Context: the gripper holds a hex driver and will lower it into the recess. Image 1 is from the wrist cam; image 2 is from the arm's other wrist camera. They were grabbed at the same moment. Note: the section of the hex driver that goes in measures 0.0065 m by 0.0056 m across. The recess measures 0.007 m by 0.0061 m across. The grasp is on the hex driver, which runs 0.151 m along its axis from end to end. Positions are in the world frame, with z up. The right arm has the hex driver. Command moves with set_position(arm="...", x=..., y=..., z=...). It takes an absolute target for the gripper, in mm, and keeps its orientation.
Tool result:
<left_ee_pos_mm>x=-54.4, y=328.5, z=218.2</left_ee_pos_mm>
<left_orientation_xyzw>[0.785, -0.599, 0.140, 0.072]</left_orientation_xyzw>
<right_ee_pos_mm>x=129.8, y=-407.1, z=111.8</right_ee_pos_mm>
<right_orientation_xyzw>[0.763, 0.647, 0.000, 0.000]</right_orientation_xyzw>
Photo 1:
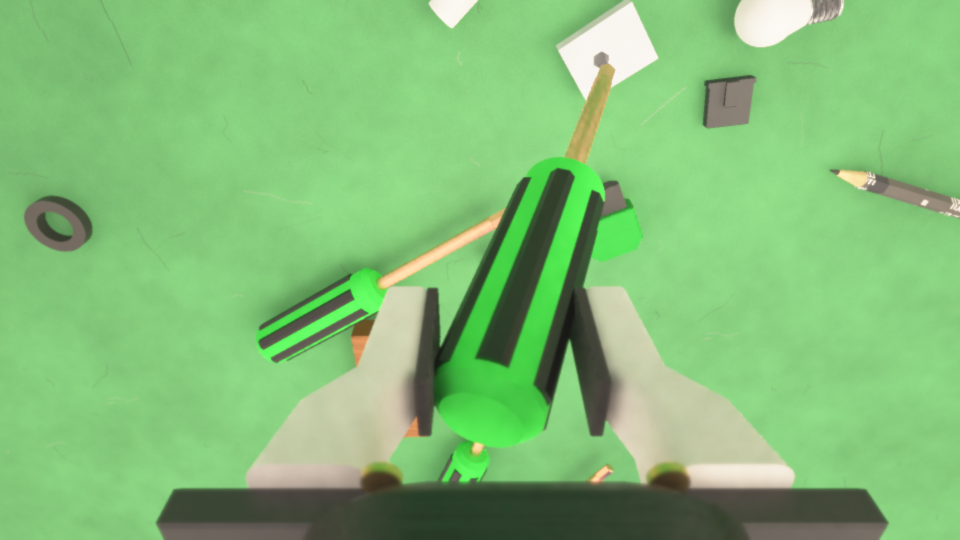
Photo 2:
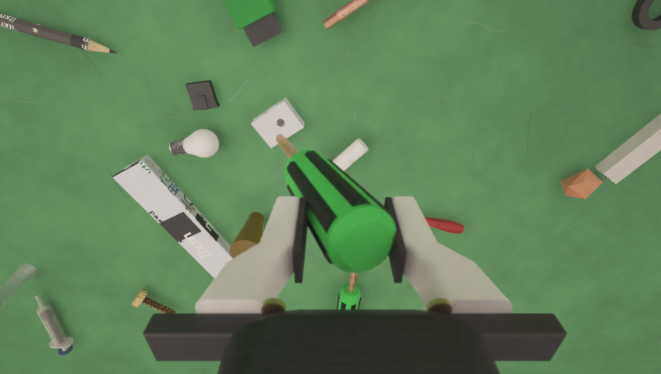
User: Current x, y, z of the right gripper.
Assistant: x=129.8, y=-407.1, z=111.8
